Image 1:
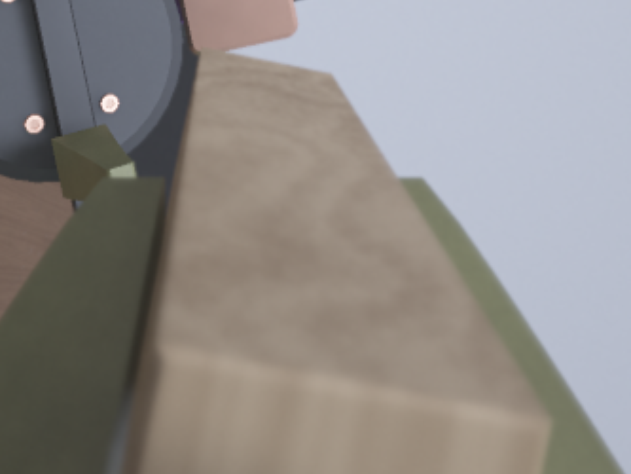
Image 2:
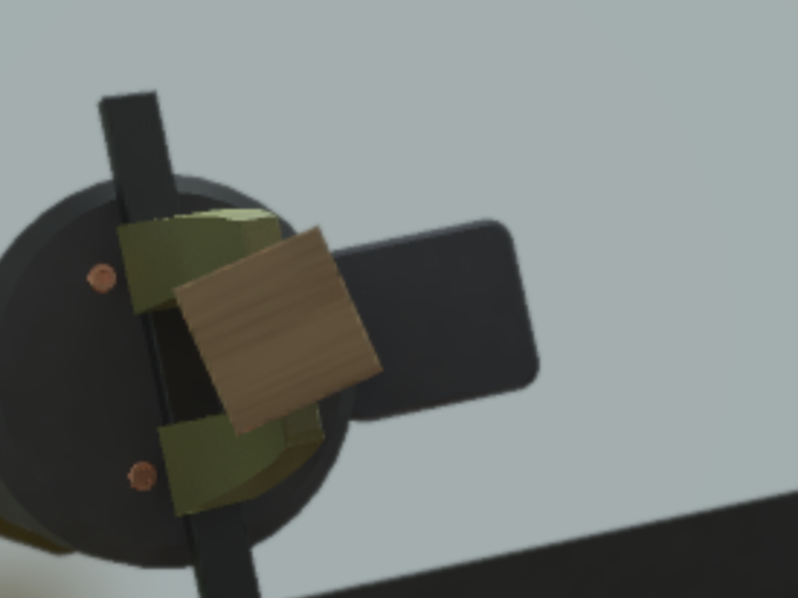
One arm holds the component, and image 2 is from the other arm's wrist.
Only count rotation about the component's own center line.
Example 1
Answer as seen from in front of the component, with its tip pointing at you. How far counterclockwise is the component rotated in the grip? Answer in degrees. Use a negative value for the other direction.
12.1
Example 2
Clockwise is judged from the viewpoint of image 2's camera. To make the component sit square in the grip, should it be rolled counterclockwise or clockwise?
Clockwise
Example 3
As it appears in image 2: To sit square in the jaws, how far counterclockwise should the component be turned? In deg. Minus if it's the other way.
-12.1
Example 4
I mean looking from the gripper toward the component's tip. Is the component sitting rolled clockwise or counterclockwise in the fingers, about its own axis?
Clockwise
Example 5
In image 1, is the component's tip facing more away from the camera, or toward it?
Away
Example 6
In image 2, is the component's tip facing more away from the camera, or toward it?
Toward
